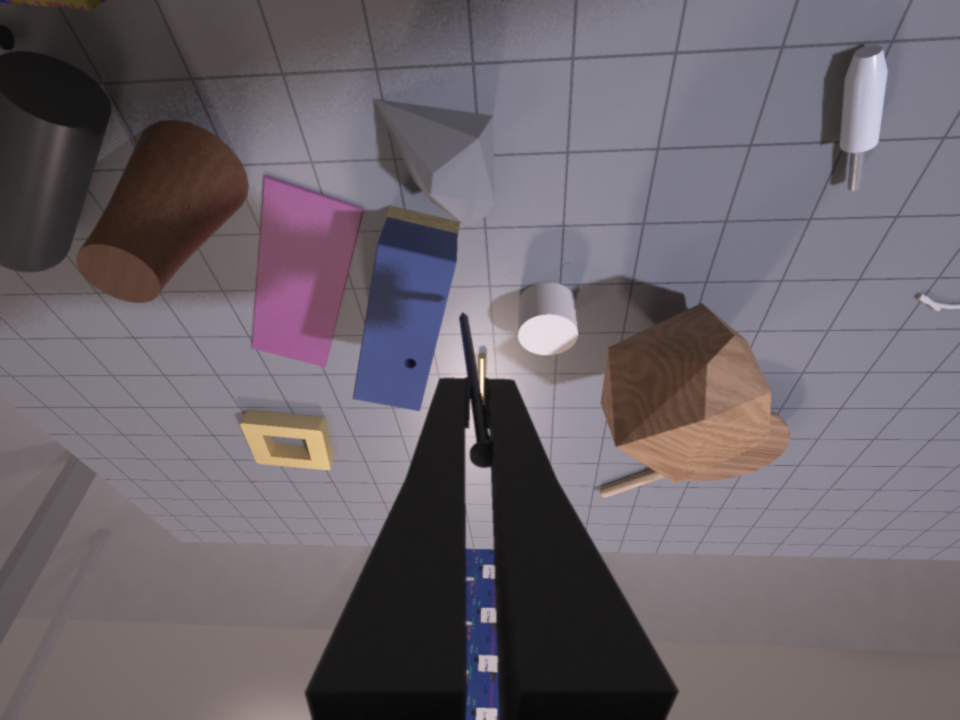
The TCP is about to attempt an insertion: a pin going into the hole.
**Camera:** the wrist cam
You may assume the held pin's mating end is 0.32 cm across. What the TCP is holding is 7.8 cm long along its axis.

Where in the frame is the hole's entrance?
(410,363)
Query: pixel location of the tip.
(462,312)
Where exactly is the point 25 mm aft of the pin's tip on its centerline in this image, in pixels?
(468,345)
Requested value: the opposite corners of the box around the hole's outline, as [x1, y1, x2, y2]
[404, 358, 416, 368]
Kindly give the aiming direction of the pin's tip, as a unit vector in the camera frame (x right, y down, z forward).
[-0.09, -0.48, 0.87]
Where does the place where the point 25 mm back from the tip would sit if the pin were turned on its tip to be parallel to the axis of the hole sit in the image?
(462,351)
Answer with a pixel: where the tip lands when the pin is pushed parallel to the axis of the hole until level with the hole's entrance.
(462,298)
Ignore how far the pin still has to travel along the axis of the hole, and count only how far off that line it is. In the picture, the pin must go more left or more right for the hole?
More left
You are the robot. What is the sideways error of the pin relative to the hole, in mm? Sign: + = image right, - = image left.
+17.2 mm
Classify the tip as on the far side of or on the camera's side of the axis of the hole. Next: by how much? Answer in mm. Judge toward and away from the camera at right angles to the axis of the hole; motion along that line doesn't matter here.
30.2 mm to the camera's side
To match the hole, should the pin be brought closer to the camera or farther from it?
Farther
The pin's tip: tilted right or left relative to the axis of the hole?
left
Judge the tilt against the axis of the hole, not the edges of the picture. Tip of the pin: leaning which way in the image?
Left
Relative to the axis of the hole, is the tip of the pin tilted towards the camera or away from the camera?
away
